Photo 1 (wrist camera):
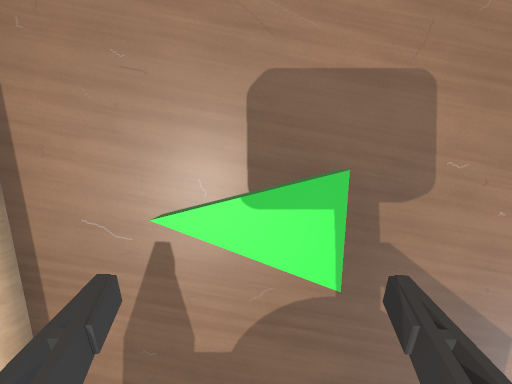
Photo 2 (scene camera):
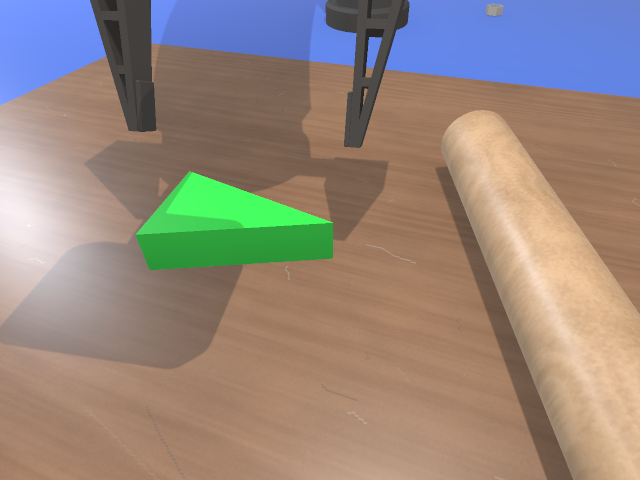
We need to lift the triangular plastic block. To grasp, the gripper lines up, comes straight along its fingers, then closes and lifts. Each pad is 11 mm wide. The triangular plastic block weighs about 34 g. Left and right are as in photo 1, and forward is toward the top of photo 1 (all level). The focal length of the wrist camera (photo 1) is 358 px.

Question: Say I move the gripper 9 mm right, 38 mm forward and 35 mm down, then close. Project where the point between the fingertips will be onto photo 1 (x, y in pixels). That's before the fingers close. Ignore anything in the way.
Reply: (274, 168)

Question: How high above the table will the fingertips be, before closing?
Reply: 11 mm

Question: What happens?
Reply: It slips out of the fingers as they lift.

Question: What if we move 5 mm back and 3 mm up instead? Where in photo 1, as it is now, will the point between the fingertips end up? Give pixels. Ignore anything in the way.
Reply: (252, 305)
